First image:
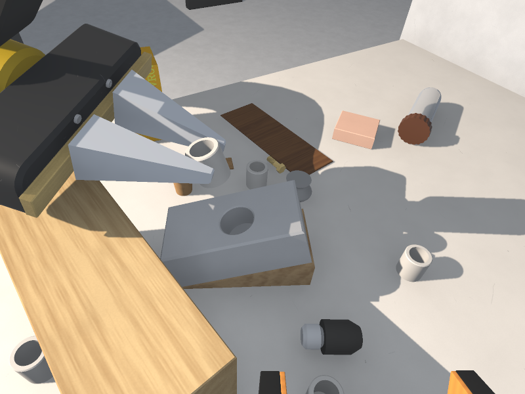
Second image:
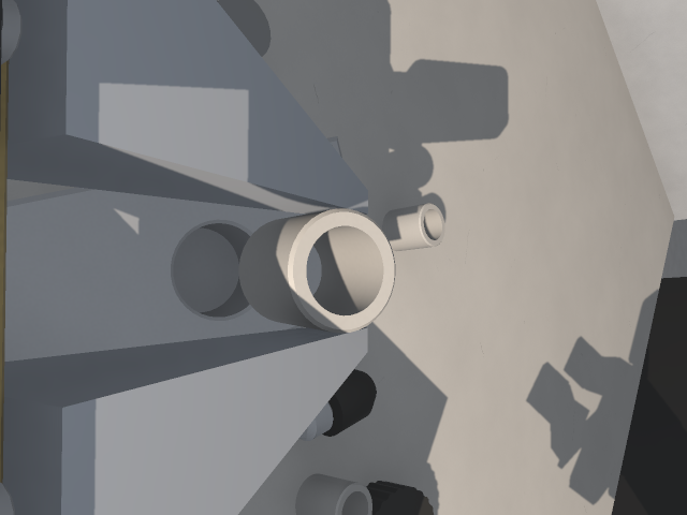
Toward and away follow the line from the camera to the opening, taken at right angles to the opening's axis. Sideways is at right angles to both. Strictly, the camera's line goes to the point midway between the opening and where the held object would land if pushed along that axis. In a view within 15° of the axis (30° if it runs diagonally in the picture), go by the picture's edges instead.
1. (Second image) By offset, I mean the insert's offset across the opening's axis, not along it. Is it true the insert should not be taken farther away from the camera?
No
